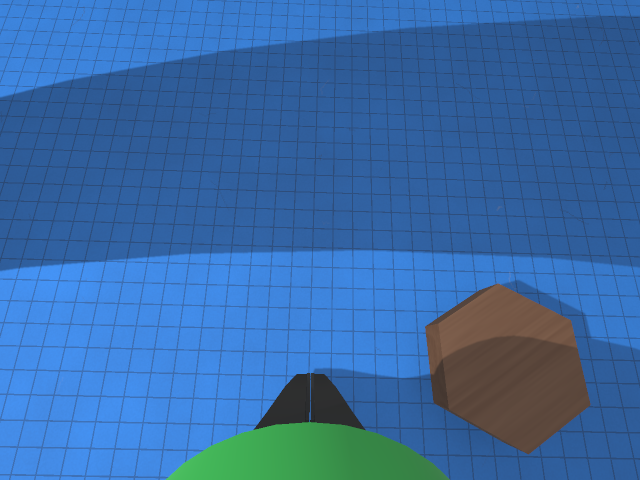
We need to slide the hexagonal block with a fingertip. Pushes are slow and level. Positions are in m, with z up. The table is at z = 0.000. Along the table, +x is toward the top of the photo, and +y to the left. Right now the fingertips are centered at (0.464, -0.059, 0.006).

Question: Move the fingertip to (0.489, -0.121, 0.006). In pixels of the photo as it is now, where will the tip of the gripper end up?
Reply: (462, 313)

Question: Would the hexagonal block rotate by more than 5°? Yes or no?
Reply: Yes
